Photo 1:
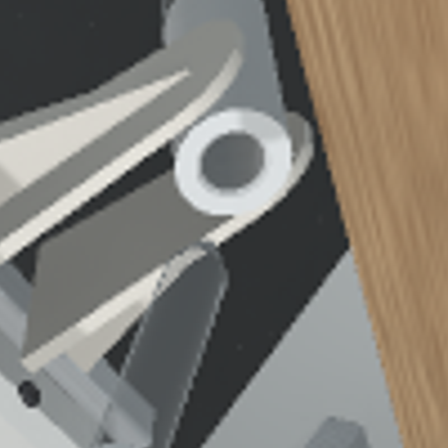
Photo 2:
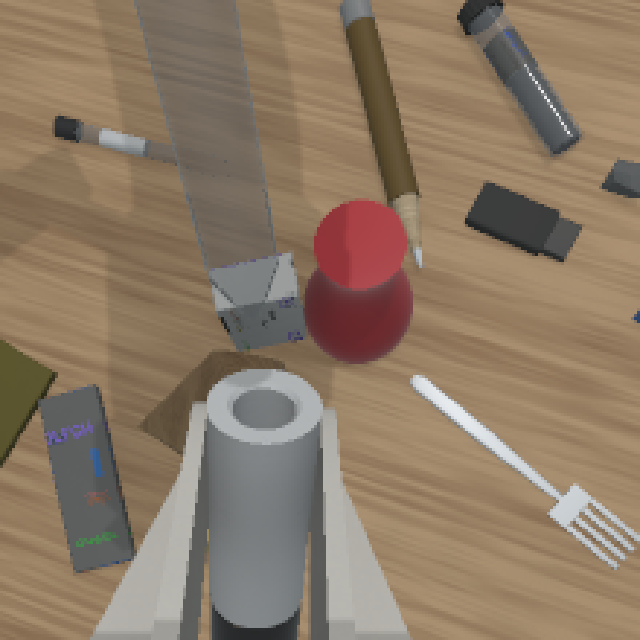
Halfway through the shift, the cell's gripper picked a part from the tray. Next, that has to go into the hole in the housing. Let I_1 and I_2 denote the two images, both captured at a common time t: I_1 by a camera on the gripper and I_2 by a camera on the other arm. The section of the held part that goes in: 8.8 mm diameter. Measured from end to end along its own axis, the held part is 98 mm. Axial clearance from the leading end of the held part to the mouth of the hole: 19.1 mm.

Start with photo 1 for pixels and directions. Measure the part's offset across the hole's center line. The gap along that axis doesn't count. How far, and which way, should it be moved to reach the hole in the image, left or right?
5.0 mm right
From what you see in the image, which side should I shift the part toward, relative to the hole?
The right
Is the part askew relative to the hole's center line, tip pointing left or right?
right
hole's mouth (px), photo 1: (233,164)
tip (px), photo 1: (207,245)
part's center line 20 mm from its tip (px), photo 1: (175,329)
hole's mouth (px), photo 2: (264,404)
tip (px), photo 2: (252,312)
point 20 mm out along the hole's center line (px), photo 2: (269,287)
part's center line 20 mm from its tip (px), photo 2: (223,180)
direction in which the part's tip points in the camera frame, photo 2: [0.17, 0.56, 0.81]
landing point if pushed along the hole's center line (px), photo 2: (249,425)
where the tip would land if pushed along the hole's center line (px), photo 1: (199,173)
